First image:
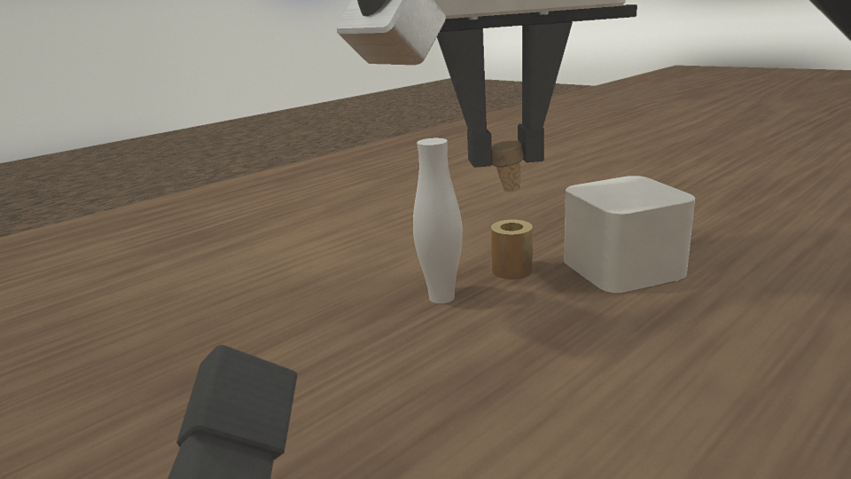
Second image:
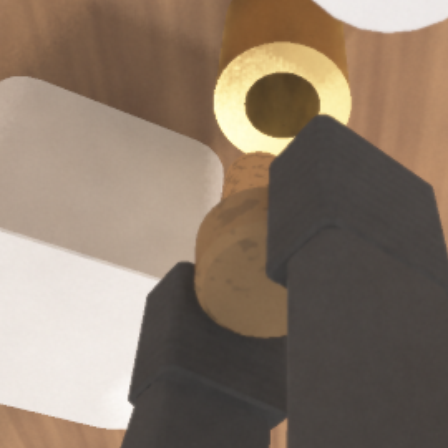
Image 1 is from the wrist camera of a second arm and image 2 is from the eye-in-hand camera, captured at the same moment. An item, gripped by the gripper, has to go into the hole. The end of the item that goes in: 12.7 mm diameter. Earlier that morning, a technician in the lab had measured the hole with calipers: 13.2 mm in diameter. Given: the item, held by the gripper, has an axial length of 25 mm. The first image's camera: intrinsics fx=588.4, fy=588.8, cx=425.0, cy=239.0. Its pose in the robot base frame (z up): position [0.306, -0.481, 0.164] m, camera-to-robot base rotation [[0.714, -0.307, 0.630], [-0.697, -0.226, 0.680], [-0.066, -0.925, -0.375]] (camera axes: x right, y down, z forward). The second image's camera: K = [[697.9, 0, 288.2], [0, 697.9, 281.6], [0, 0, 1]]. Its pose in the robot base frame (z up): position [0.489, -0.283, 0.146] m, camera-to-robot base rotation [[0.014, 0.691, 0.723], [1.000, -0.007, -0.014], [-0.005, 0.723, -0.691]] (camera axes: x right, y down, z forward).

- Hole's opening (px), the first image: [511, 226]
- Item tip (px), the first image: [512, 188]
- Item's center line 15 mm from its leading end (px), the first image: [507, 162]
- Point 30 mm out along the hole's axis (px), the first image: [511, 176]
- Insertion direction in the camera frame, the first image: [0.07, 0.92, 0.38]
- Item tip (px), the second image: [258, 180]
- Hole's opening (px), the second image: [282, 106]
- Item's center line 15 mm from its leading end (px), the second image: [265, 240]
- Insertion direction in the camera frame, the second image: [0.00, -0.72, 0.69]
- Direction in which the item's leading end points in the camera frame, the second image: [-0.09, -0.62, 0.78]
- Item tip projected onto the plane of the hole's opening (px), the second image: [263, 91]
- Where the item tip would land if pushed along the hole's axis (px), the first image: [512, 229]

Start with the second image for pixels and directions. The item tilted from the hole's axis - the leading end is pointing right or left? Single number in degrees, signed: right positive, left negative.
-5

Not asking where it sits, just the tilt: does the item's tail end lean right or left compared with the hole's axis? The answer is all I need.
Right

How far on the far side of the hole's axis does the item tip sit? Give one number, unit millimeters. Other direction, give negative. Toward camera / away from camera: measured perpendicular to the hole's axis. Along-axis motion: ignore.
-2.7

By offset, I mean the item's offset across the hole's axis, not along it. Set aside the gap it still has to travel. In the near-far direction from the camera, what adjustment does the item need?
Move it farther from the camera.

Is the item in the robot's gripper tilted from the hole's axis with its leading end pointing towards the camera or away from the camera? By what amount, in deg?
8° away

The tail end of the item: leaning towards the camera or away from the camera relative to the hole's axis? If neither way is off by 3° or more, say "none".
Towards

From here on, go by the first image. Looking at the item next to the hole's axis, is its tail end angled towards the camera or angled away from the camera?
Towards

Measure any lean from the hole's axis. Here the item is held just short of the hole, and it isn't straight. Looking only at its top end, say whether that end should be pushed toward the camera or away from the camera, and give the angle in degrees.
Away from the camera, 3°
